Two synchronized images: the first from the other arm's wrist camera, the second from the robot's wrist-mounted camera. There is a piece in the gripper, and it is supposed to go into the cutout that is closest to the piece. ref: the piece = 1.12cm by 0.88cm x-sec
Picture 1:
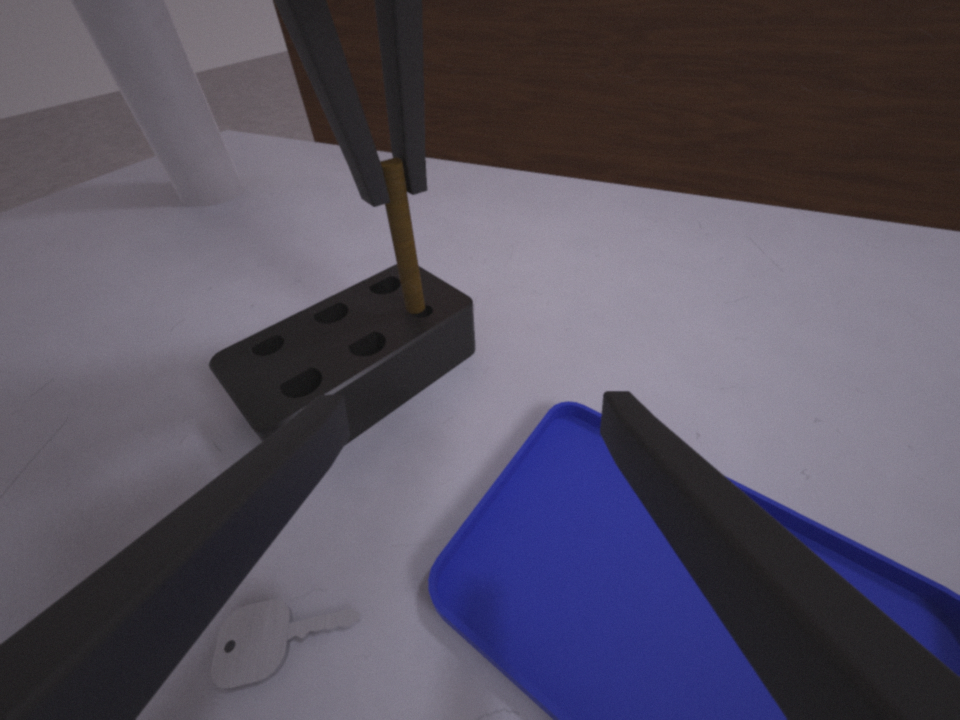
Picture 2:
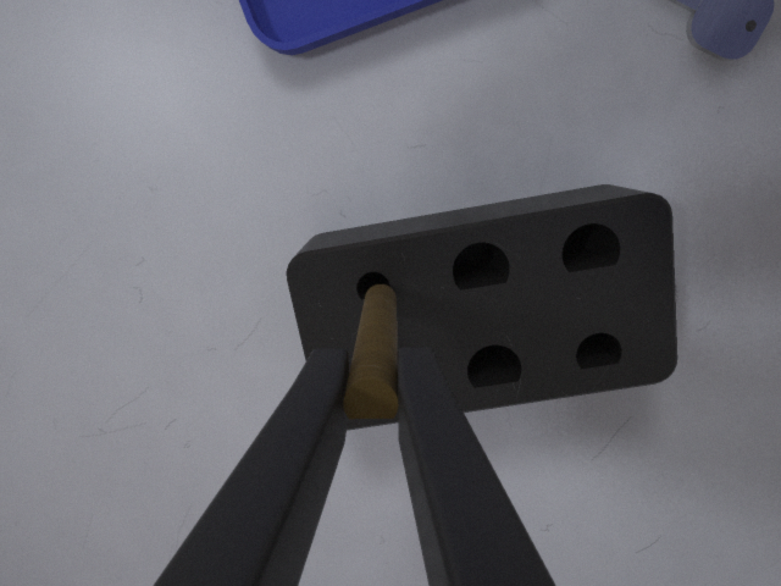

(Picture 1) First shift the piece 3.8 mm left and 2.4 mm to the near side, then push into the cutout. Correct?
No. That move goes the wrong way. Roll the piece 9° counterclockwise, as seen from its tail end. Shift the piece 3.8 mm right and 2.4 mm to the near side. Then push it straight in.
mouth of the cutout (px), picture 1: x=422, y=311
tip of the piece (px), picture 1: x=415, y=307
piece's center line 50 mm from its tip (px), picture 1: x=401, y=229
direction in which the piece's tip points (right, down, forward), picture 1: [0.01, 0.69, 0.72]
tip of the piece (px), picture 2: x=380, y=299
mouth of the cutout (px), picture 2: x=373, y=288
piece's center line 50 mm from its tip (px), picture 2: x=376, y=348
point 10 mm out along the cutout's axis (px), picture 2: x=372, y=296
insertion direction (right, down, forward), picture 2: [0.01, -0.27, 0.96]
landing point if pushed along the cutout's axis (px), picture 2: x=380, y=298
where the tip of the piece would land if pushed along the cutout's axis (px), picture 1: x=415, y=309
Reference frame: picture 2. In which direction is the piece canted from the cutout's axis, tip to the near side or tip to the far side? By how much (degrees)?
far side, 1°
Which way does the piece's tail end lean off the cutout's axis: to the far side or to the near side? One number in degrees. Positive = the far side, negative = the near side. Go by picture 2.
-1
